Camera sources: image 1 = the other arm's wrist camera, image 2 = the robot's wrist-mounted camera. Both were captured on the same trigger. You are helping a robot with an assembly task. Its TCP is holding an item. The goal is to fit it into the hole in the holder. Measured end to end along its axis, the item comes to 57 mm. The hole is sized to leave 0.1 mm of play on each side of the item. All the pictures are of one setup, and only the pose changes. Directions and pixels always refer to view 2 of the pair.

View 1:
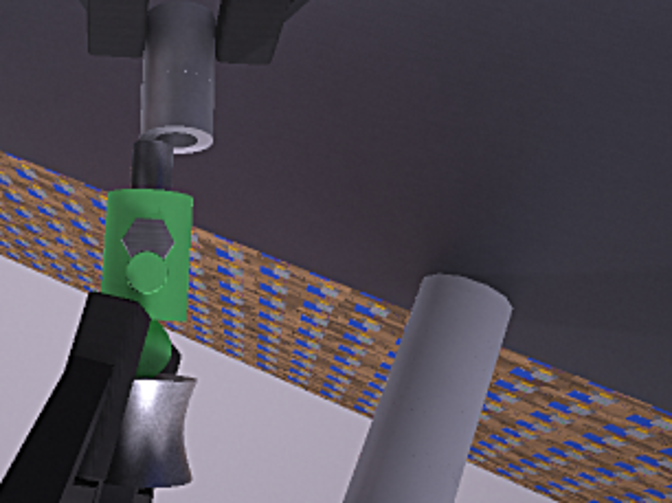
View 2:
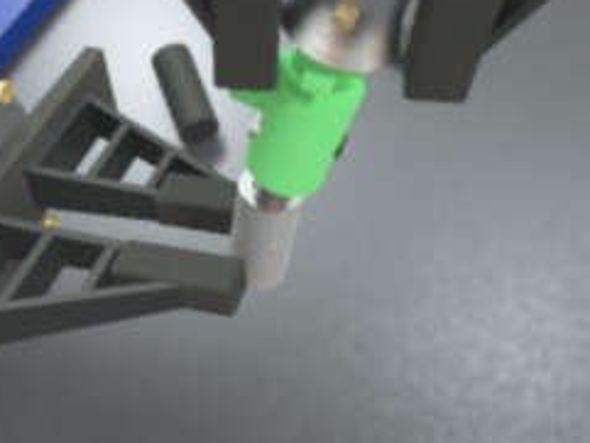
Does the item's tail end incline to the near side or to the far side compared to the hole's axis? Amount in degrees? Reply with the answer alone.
2.2 deg to the near side

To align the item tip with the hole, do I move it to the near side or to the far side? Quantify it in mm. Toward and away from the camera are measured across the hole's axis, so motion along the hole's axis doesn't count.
4.1 mm to the far side

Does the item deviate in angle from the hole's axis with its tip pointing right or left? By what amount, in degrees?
7.8 deg left

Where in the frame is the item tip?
(270, 199)

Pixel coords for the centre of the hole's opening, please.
(271, 187)

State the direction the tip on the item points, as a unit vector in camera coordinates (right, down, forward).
[-0.25, 0.57, 0.78]

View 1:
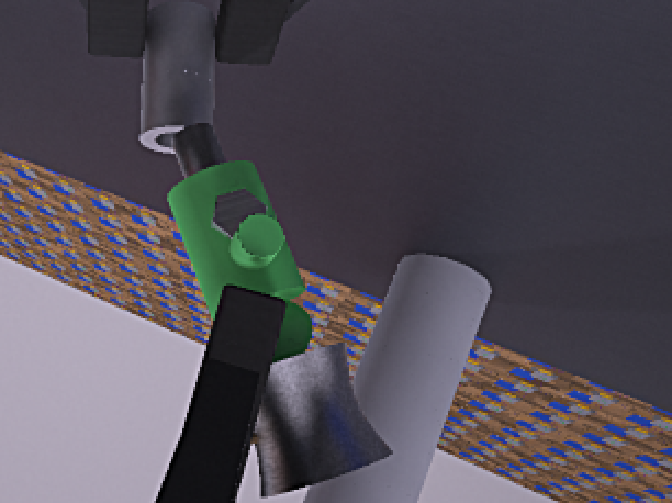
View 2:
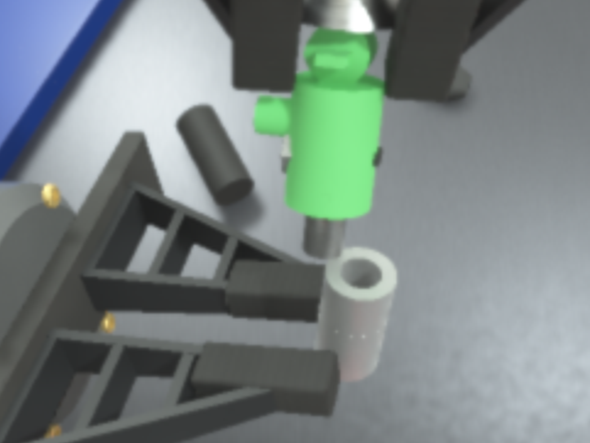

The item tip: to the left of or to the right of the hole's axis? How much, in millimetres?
7.4 mm left

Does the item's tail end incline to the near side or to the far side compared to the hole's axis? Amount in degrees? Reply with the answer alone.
21.0 deg to the far side

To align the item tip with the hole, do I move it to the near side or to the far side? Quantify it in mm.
2.3 mm to the near side

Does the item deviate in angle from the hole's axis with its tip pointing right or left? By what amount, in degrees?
2.7 deg right

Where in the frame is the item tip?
(322, 251)

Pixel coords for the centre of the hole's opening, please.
(360, 273)

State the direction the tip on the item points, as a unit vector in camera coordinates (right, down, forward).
[-0.05, 0.89, 0.45]

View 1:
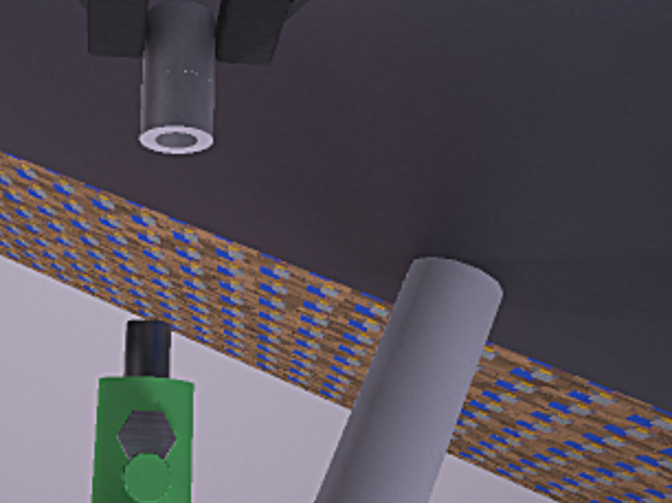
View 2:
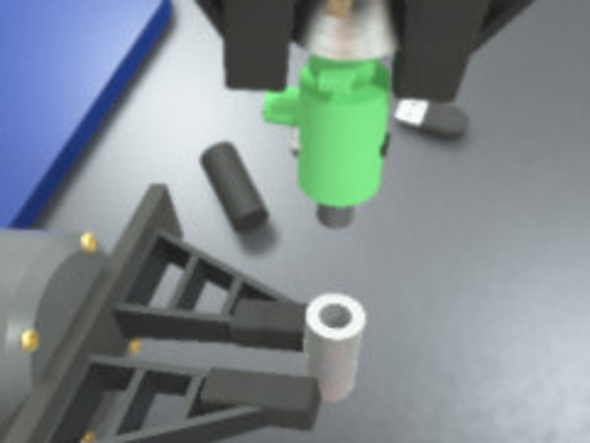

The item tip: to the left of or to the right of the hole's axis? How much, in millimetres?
2.5 mm left

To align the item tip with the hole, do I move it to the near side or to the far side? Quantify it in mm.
3.5 mm to the far side

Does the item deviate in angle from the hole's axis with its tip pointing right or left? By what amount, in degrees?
2.1 deg right

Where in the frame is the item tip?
(335, 216)

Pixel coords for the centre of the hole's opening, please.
(335, 316)

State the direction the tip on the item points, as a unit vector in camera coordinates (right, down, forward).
[0.02, 0.67, 0.74]

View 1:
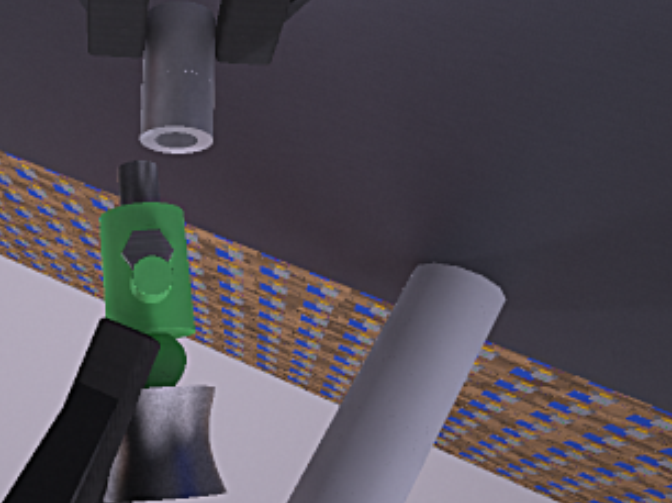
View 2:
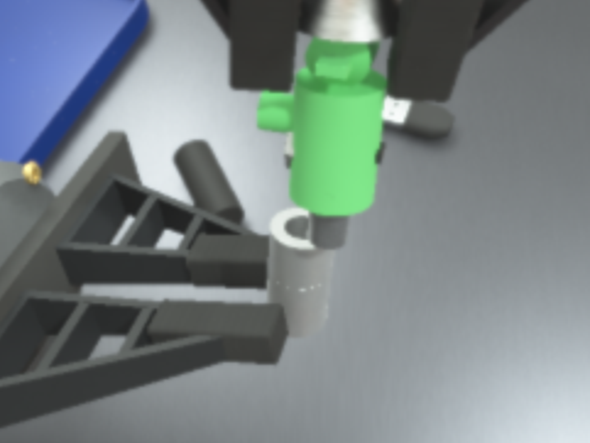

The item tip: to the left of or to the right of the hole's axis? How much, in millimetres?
4.7 mm right

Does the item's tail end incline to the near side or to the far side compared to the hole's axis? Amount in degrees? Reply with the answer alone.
7.1 deg to the far side

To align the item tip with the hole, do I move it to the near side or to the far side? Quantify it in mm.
7.4 mm to the far side

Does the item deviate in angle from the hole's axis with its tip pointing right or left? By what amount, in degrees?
1.2 deg right

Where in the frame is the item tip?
(327, 239)

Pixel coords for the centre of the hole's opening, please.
(303, 227)

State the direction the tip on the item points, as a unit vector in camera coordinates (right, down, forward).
[-0.03, 0.82, 0.57]

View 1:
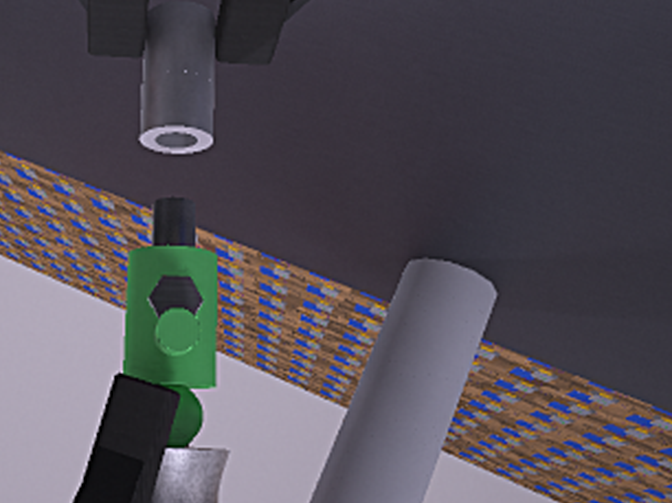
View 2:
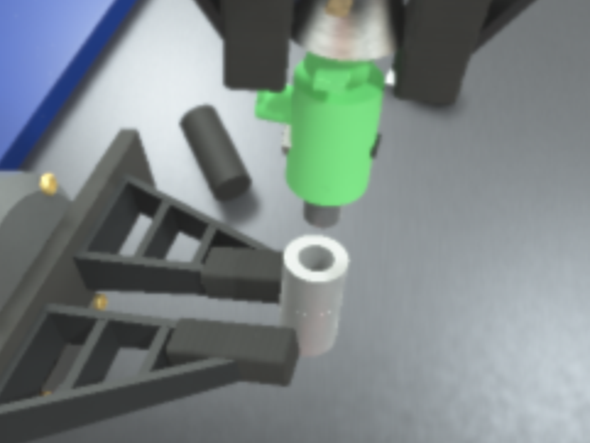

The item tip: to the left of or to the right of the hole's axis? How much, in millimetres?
0.0 mm

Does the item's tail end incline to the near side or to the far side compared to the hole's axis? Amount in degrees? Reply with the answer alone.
0.0 deg

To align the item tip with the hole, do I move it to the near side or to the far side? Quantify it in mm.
0.0 mm

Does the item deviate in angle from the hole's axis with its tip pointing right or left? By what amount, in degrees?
0.0 deg

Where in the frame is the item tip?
(321, 215)

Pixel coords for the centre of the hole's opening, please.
(316, 258)

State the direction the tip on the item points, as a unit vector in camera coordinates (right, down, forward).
[-0.04, 0.67, 0.74]
